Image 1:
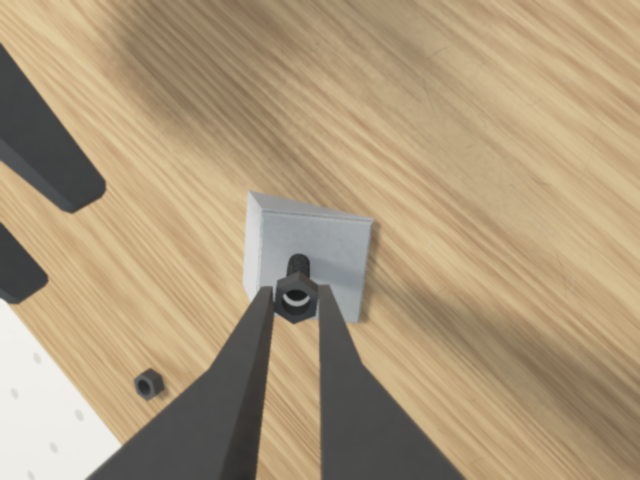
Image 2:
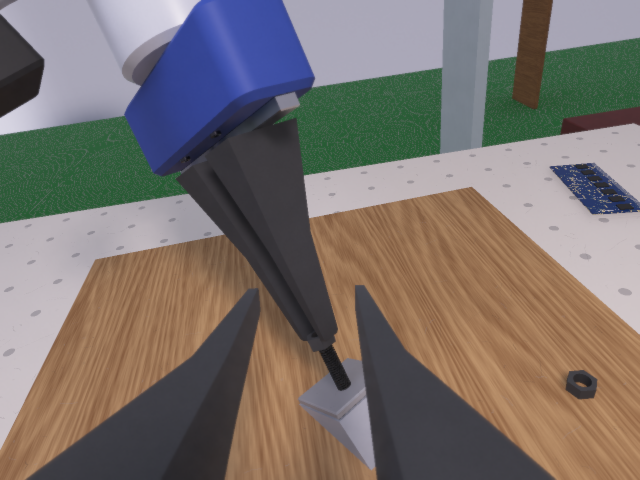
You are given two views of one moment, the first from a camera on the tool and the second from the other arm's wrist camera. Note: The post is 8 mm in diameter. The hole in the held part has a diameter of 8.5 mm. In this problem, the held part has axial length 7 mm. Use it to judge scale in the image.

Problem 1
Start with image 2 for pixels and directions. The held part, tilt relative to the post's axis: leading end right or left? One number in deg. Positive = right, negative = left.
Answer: 0.0
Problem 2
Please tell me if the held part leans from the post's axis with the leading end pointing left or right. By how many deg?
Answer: 0.0°
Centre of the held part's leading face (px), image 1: (296, 293)
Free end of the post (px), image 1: (296, 290)
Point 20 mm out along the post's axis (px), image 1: (294, 319)
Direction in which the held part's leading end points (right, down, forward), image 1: [-0.01, -0.31, 0.95]
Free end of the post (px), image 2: (325, 347)
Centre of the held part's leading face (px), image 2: (324, 344)
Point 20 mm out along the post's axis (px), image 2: (308, 313)
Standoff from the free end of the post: 1.5 mm
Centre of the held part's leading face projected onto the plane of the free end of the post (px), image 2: (325, 346)
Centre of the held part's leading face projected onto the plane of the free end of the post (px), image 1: (296, 291)
